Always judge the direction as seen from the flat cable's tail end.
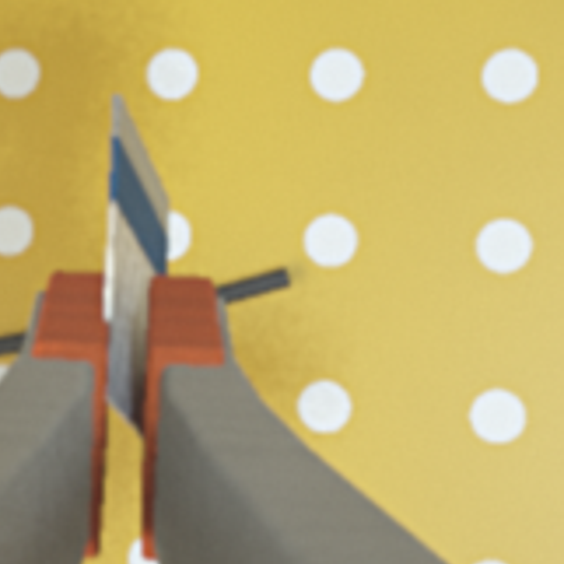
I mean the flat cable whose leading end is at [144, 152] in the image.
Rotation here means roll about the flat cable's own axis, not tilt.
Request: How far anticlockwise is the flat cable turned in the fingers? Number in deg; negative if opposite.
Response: 10.6
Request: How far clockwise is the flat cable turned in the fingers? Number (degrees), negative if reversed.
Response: -10.6
